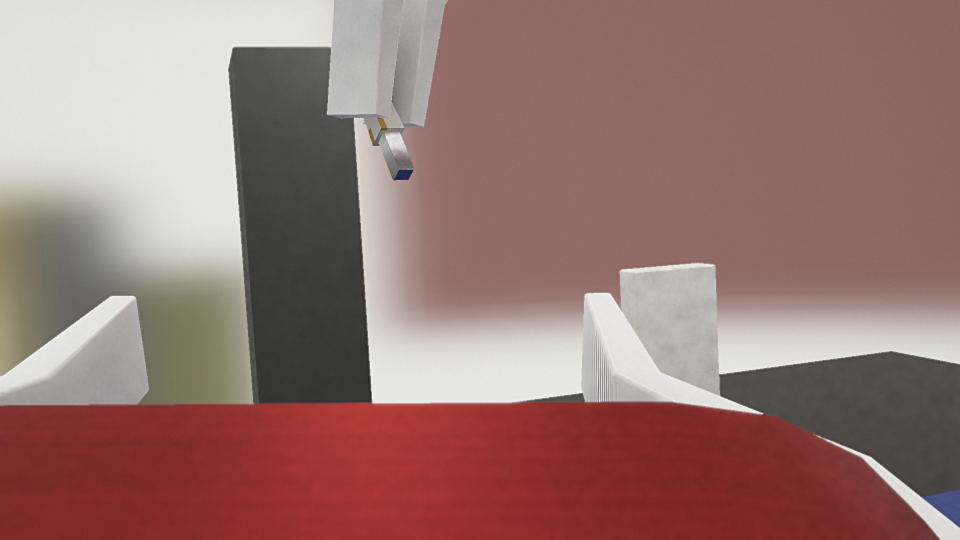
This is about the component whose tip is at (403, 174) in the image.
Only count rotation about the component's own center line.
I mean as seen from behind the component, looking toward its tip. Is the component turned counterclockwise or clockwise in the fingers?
Clockwise
